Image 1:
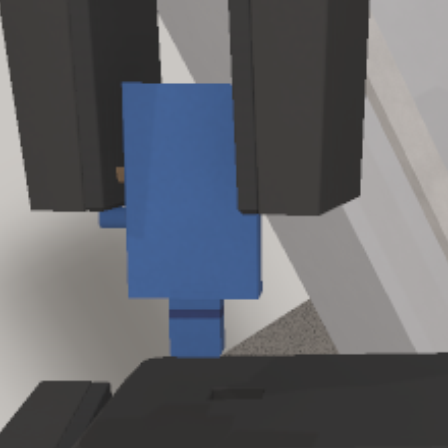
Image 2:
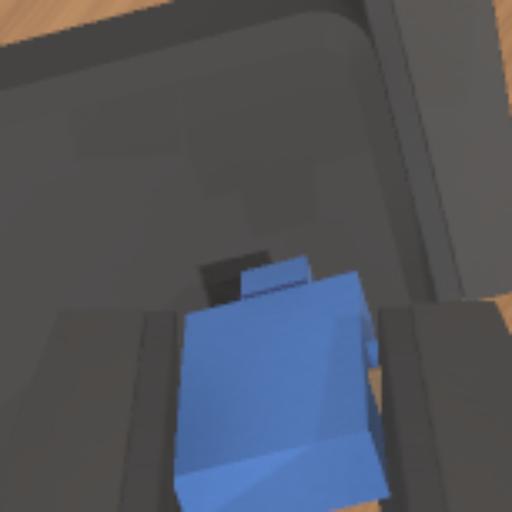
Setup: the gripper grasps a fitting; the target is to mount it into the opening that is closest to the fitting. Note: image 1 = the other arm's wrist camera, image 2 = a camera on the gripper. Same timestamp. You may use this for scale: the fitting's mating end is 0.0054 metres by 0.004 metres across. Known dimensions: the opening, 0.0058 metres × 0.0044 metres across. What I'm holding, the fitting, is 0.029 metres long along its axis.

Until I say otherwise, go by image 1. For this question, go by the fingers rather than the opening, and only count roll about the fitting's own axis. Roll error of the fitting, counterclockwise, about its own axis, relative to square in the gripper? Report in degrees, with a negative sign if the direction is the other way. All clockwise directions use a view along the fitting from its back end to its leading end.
15

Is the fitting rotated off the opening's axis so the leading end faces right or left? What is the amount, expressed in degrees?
2° left

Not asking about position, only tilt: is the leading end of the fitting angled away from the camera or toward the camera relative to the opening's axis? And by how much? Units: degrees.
3° toward

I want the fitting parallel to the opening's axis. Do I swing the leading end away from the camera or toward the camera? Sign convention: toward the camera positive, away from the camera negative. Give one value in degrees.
-3

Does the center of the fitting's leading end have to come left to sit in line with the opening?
no

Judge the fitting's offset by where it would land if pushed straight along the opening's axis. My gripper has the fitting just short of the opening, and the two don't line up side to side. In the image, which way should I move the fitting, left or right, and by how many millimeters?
Right, 4.0 mm

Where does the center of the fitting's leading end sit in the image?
[197, 353]

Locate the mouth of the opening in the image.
[236, 393]

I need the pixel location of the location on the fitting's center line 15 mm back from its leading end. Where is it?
[195, 215]

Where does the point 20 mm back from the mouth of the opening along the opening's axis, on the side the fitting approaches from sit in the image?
[227, 213]

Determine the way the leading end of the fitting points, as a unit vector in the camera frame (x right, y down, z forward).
[-0.01, 0.98, 0.19]

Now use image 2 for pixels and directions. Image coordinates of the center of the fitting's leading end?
[280, 283]

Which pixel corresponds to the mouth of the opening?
[239, 283]

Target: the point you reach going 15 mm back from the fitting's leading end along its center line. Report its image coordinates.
[280, 381]

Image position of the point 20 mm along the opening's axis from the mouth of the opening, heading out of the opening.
[237, 396]

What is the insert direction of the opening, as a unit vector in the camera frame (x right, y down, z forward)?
[-0.01, -0.42, 0.91]

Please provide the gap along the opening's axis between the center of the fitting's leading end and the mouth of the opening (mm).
5.0

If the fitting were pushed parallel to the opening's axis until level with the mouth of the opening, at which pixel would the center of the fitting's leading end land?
[279, 258]

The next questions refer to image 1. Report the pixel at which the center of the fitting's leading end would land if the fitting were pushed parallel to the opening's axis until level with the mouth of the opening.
[200, 397]

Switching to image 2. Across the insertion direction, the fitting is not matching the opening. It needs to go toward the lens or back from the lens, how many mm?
Back from the lens, 2.3 mm.
